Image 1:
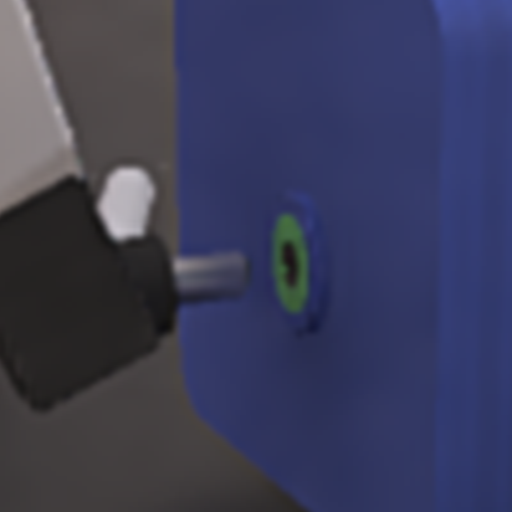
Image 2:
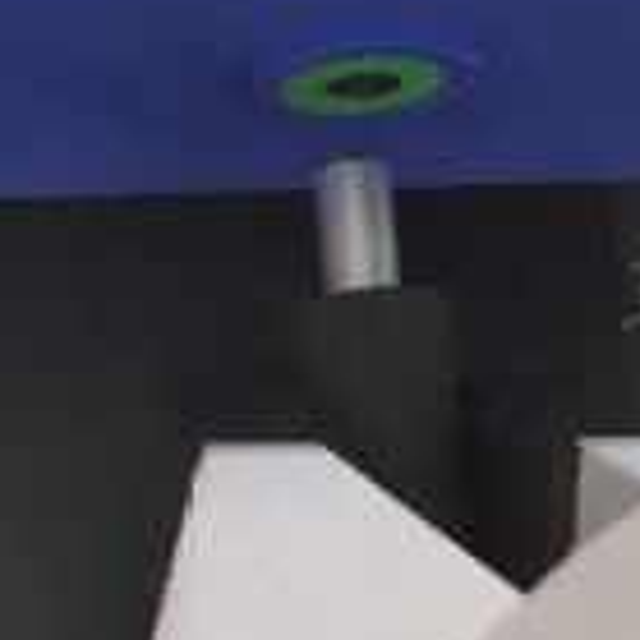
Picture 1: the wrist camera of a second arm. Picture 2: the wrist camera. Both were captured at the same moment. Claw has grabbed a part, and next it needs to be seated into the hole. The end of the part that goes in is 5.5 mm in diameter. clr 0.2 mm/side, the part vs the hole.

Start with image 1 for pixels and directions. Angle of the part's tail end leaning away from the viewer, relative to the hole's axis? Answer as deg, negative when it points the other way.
-2.0
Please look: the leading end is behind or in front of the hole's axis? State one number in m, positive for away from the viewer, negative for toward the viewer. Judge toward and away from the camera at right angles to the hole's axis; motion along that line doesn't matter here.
0.001
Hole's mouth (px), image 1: [290, 264]
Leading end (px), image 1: [245, 274]
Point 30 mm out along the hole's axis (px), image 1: [49, 287]
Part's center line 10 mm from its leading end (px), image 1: [167, 283]
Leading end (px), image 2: [349, 161]
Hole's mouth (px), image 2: [361, 86]
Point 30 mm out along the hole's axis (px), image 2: [386, 487]
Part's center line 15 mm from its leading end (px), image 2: [369, 360]
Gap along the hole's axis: 0.005 m
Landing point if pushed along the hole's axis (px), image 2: [345, 91]
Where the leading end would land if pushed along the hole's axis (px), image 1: [287, 269]
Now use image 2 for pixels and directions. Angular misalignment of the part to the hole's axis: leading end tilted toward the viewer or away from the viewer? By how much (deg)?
1.6 deg toward
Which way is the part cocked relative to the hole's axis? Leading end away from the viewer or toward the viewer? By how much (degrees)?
1.6 deg toward
